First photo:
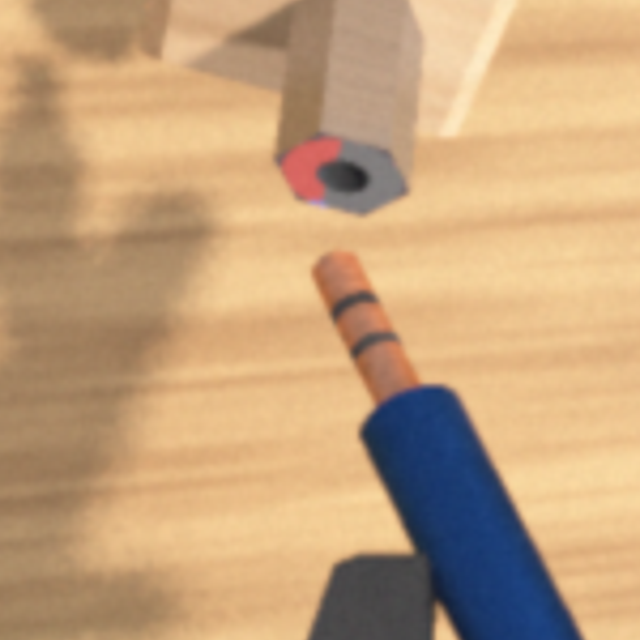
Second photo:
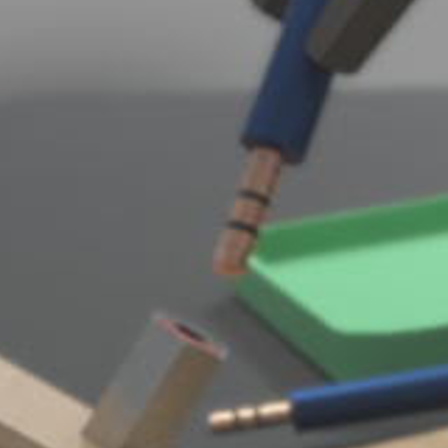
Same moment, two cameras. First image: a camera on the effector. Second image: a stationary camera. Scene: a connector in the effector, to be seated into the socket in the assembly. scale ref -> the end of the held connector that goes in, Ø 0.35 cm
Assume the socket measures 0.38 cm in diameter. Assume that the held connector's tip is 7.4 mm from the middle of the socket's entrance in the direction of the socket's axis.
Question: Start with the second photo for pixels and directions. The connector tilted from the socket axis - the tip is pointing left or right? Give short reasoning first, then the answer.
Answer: Tip at (227, 272)
30 mm back along its center line: (320, 18)
If it were straight, that would be at (379, 24)
The difference has a component of 54.5 px left
At about 9.52 px/mm, that's 54.5 / 9.52 = 5.7 mm
Its tail end leans asin(5.7 / 30) = 11° that way, so its tip points right
Final answer: Right
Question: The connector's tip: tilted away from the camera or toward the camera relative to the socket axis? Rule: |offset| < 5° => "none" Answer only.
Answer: Toward
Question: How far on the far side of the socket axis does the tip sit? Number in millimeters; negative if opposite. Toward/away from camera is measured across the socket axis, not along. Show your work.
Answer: The second photo: tip at (227, 272), socket at (190, 333)
The first photo: tip at (332, 262), socket at (343, 176)
Let g be the gap along the axis, d the offset away from the second photo's camera, and s the offset to the right in the second photo
s ≈ -0.1 mm
In the second photo it looks 7.2 mm out along the axis: 0.98 g + 0.19 d = 7.2
In the first photo it looks -0.1 mm across the axis (right is positive): 0.99 d - 0.14 s = -0.1
Solving: g = 7.4 mm, d = -0.1 mm
Final answer: -0.1
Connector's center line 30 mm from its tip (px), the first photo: (507, 614)
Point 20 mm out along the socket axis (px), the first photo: (315, 422)
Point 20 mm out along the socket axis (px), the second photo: (291, 168)
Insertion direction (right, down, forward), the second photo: [-0.52, 0.85, -0.02]
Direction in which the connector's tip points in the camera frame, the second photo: [-0.25, 0.88, -0.41]
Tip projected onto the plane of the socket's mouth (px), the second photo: (189, 333)
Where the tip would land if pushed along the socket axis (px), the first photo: (341, 175)
